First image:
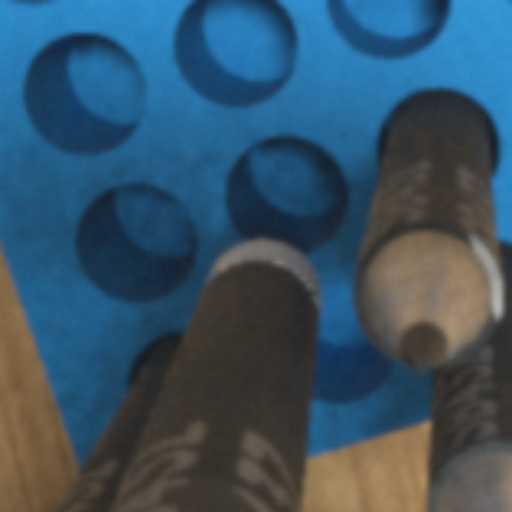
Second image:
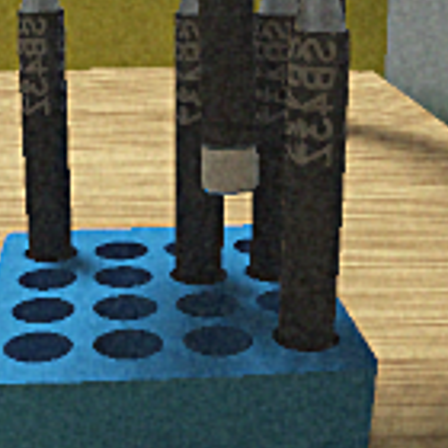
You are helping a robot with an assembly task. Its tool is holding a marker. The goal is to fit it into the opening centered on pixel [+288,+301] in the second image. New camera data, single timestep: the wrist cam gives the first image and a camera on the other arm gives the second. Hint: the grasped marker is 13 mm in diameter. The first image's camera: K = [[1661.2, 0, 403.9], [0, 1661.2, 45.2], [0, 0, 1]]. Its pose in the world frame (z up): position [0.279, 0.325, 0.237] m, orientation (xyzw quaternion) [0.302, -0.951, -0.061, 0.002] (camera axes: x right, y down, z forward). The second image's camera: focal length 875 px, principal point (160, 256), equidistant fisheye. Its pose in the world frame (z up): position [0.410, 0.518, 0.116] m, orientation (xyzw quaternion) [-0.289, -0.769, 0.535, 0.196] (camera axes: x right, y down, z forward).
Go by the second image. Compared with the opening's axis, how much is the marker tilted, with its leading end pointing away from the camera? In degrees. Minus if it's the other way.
-4
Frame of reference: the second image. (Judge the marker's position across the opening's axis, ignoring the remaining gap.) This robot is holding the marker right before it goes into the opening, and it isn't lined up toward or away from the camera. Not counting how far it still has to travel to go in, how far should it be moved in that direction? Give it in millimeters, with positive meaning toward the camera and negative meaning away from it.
-3.9 mm
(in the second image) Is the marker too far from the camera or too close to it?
Too close to the camera, by 3.9 mm.
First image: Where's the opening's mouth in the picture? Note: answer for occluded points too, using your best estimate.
(336, 344)
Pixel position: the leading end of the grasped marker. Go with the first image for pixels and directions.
(263, 296)
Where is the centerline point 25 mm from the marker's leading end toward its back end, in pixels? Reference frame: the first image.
(249, 354)
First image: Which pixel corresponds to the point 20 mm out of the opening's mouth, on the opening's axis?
(323, 394)
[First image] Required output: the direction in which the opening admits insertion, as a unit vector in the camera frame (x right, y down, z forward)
[0.03, -0.12, 0.99]
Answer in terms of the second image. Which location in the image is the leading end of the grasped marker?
(229, 189)
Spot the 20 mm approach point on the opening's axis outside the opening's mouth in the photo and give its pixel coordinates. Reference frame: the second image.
(291, 226)
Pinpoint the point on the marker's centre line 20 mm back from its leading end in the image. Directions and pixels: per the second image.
(228, 105)
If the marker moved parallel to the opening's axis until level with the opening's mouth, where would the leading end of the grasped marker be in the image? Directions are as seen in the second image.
(227, 305)
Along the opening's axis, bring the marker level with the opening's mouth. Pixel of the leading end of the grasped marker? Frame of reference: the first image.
(290, 234)
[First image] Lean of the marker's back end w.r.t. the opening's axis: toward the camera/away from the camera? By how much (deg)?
3 degrees toward
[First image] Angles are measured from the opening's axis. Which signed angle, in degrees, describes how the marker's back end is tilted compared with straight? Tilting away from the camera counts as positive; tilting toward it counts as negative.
-3°
